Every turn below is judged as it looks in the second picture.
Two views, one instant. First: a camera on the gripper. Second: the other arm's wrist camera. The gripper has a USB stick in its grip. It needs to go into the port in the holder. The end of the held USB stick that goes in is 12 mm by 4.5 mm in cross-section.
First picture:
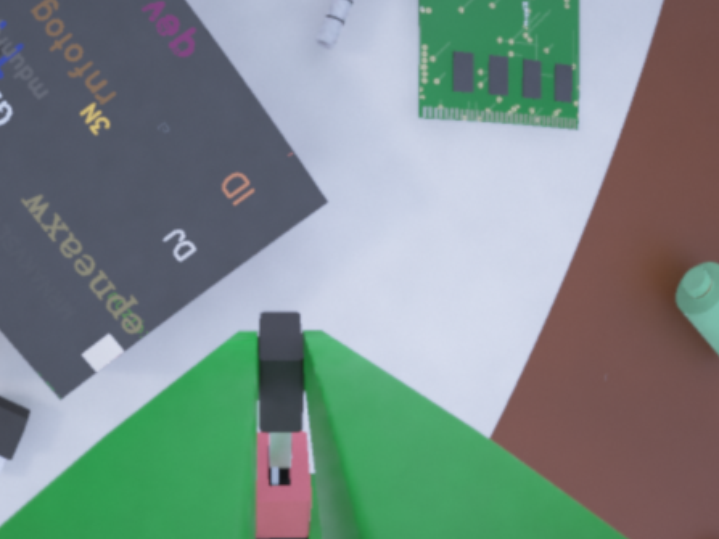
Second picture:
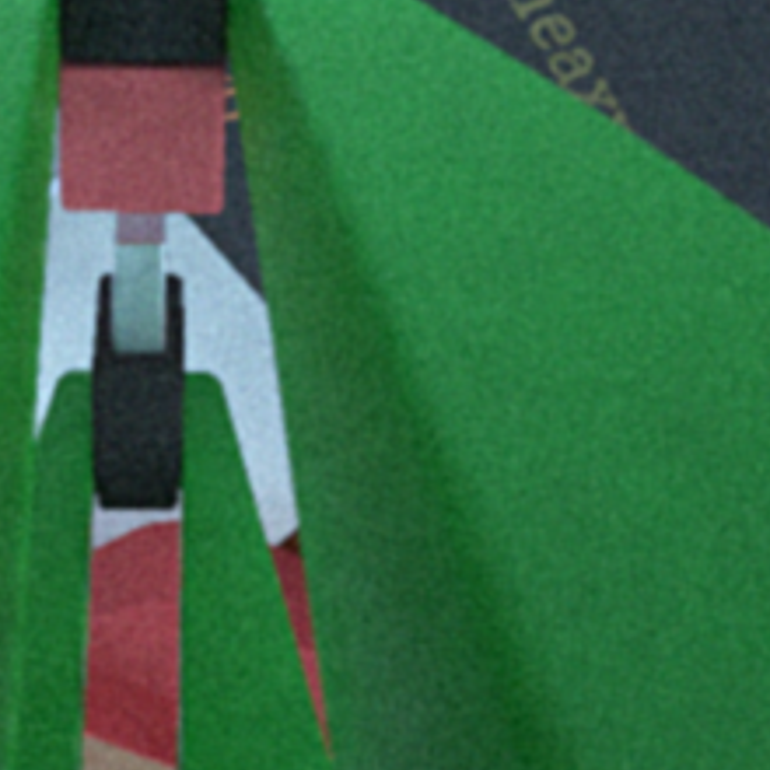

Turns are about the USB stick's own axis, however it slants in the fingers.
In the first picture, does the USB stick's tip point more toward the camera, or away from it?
away
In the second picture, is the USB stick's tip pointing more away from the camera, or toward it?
toward
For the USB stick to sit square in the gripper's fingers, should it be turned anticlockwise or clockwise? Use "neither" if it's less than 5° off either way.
neither
